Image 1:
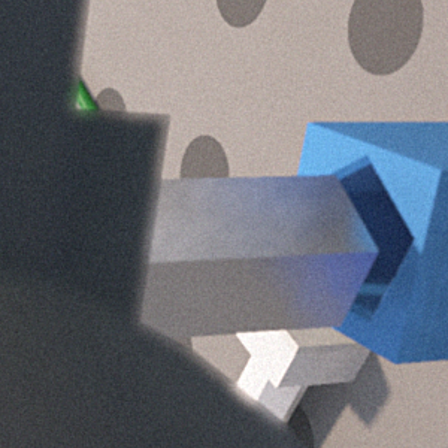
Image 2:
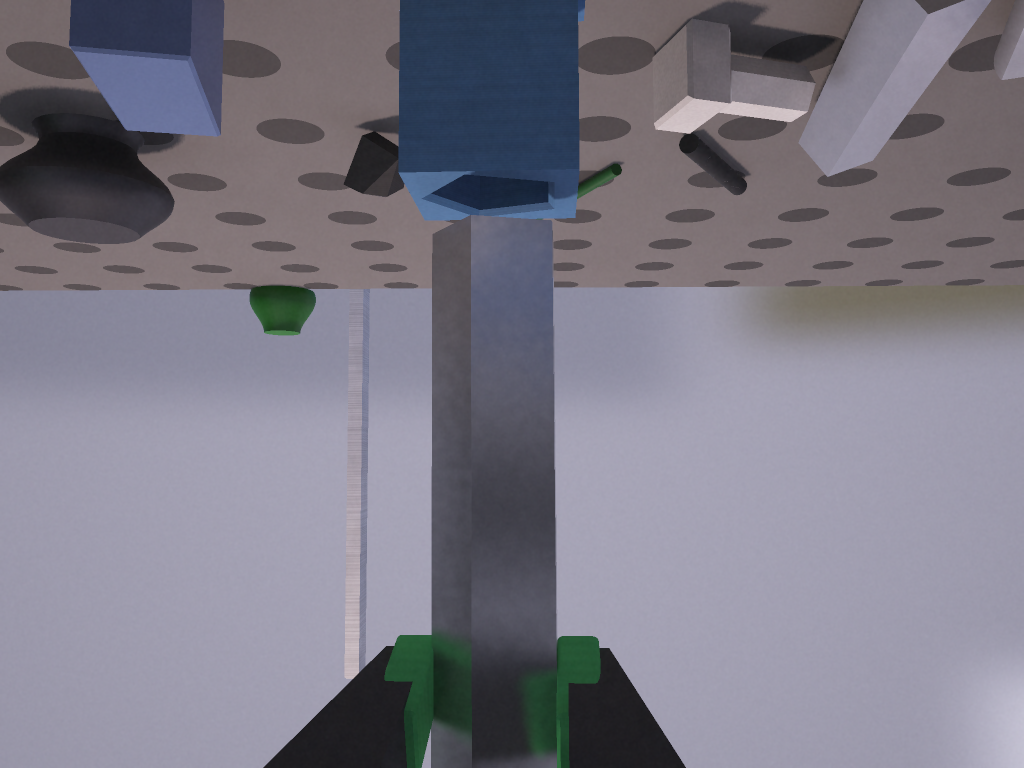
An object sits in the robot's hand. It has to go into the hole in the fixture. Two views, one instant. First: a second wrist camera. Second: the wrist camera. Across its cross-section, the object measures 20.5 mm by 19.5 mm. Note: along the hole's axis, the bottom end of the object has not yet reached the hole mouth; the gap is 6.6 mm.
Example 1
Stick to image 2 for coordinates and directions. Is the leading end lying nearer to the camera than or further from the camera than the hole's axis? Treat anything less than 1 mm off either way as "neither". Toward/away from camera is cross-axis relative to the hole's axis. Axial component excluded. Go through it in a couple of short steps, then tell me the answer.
Image 2: leading end at [498, 232], hole at [494, 197]
Image 1: leading end at [320, 250], hole at [349, 238]
Let g be the gap along the axis, d the offset away from image 2's camera, and s the offset to the right in image 2
s ≈ 0.6 mm
In image 2 it looks 5.5 mm out along the axis: 0.95 g + 0.3 d = 5.5
In image 1 it looks 1.6 mm across the axis (down is positive): -0.41 d + 0.91 s = 1.6
Solving: g = 6.6 mm, d = -2.6 mm
Final answer: Nearer

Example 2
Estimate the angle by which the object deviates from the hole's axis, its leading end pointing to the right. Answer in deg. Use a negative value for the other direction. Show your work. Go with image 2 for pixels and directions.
Leading end at [498, 232]
50 mm back along its center line: [500, 547]
If it were straight, that would be at [499, 547]
The difference has a component of 0.9 px to the right
At about 6.42 px/mm, that's 0.9 / 6.42 = 0.1 mm
Its tail end leans asin(0.1 / 50) = 0° that way
Final answer: 0
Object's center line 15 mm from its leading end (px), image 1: [227, 255]
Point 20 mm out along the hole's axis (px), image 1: [227, 242]
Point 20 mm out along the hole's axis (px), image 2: [494, 317]
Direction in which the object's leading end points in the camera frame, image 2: [-0.01, -1.00, 0.09]
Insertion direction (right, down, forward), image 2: [0.00, -1.00, 0.08]
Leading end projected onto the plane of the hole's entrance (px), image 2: [498, 192]
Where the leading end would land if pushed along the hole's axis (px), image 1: [360, 248]

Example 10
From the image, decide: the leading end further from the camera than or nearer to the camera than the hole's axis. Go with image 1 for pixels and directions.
Nearer

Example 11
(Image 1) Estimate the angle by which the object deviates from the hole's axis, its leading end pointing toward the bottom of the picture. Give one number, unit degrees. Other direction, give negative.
0

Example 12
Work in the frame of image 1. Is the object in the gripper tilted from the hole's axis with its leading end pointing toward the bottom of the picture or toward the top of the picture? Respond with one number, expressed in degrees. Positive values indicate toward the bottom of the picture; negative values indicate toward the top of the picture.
0
